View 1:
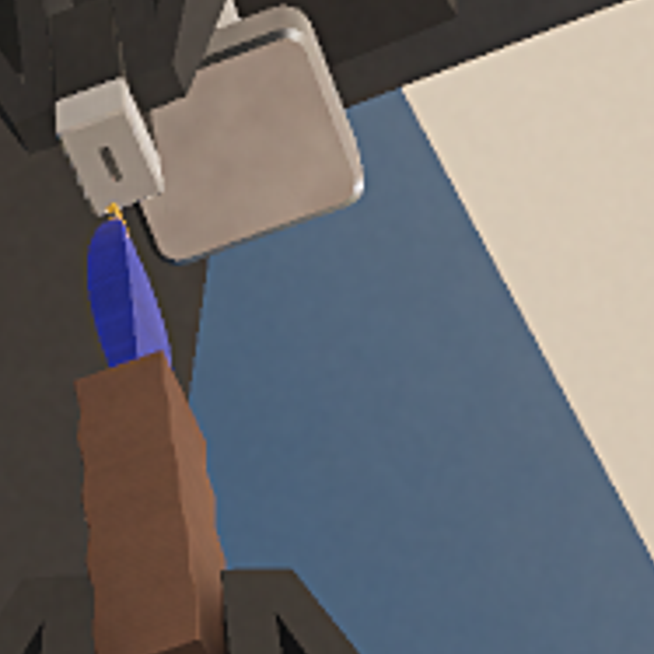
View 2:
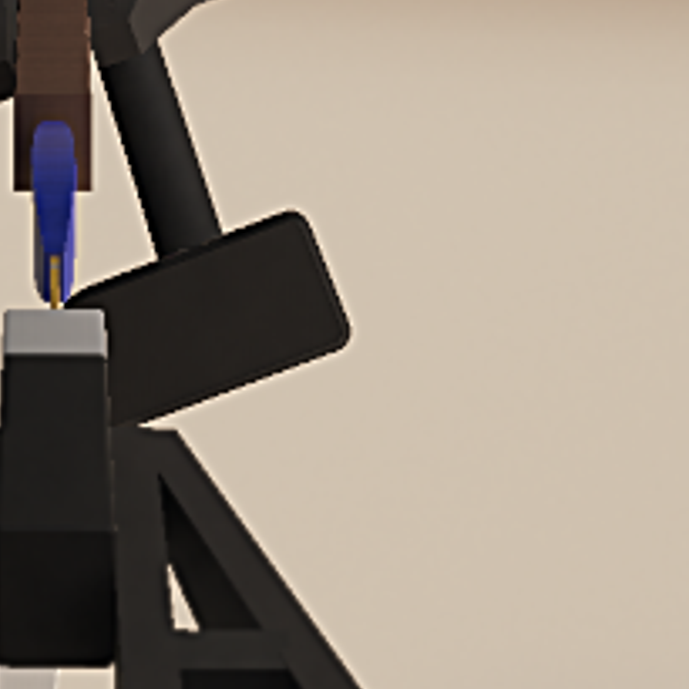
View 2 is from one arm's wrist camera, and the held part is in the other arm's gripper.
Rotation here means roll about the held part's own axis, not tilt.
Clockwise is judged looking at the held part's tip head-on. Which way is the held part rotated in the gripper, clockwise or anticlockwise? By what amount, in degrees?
19° clockwise
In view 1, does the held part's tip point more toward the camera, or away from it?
away
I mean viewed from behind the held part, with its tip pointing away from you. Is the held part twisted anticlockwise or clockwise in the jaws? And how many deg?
19° anticlockwise
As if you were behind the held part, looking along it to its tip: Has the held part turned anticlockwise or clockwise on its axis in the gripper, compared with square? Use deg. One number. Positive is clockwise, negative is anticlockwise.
-19
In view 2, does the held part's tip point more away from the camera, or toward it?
toward
